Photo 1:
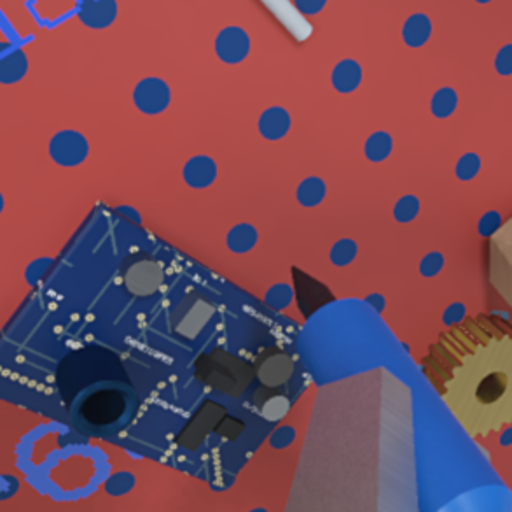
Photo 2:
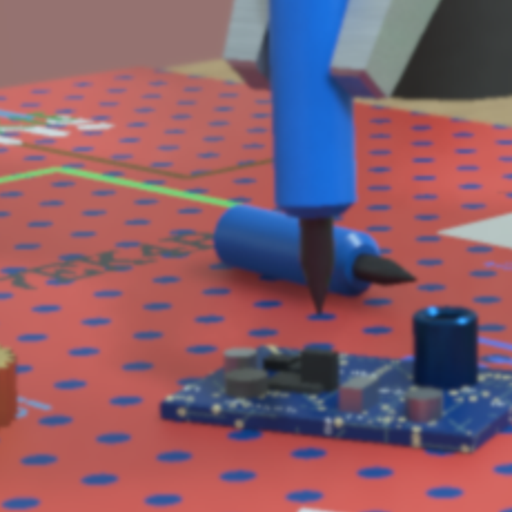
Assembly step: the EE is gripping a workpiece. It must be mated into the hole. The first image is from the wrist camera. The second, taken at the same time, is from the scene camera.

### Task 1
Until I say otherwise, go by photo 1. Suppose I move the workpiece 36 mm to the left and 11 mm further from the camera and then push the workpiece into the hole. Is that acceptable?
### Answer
No. Tilt the workpiece's tail end 4 deg to the right and 7 deg nearer to the camera, pivoting on its tip. Then make that move, and slide it straight in.
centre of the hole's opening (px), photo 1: (105, 410)
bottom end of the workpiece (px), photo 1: (293, 267)
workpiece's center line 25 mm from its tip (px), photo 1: (361, 369)
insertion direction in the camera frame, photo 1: [-0.49, -0.49, 0.72]
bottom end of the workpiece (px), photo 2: (319, 314)
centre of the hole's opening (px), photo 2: (445, 313)
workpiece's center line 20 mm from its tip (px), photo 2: (315, 185)
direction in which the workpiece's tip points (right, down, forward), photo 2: [0.03, 1.00, -0.01]
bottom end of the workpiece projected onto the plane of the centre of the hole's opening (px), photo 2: (320, 368)
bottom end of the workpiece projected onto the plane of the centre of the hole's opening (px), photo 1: (272, 244)
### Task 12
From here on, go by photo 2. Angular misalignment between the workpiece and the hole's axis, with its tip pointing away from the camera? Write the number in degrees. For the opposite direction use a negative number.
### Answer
-8
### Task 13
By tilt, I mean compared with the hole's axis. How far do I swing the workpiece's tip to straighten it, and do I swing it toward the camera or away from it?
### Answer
8°, away from the camera
